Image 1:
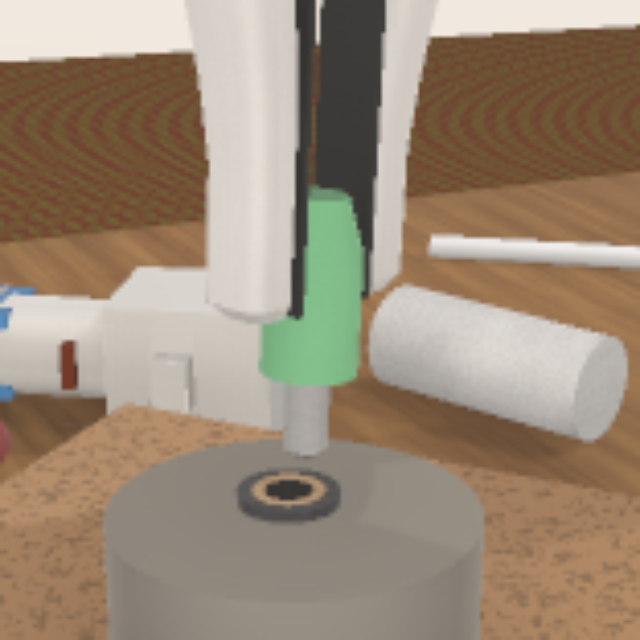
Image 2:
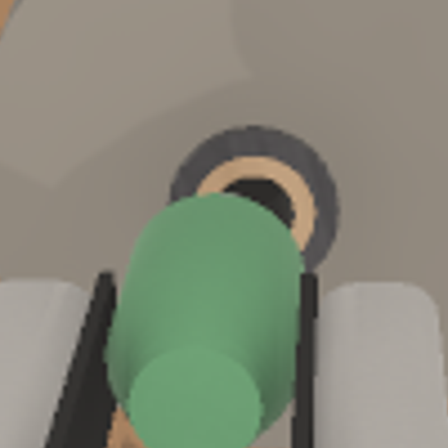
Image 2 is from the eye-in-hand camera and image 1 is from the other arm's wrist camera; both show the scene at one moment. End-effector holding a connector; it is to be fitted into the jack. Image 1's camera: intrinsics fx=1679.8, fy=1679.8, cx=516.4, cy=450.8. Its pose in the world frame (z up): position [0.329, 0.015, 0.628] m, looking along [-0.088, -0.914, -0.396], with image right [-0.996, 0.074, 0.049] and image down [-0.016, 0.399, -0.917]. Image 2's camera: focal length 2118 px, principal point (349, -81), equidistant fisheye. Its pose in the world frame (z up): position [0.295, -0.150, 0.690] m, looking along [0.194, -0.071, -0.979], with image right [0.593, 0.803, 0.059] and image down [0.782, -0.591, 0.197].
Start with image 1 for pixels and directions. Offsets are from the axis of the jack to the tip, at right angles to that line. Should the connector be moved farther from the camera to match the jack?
No

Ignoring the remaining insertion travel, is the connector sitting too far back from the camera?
Yes.

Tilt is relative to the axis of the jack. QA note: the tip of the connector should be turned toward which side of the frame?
Right

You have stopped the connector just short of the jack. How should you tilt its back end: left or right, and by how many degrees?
Left, 2.3°

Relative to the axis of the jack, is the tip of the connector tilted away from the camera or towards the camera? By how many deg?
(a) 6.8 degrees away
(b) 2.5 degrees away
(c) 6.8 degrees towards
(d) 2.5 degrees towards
d

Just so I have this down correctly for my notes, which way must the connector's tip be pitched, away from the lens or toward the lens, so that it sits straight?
Away
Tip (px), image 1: (305, 453)
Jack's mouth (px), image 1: (288, 489)
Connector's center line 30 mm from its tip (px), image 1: (315, 220)
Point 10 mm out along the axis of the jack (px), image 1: (288, 417)
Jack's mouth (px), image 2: (253, 214)
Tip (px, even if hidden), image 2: (225, 223)
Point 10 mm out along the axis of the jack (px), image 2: (255, 260)
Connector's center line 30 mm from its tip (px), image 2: (198, 386)
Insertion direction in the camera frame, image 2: [-0.06, -0.20, 0.98]
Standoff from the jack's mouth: 4.6 mm
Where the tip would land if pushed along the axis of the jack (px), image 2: (225, 203)
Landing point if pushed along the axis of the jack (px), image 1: (305, 486)

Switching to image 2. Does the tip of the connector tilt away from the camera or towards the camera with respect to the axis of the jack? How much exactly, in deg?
Away, 0.3 degrees
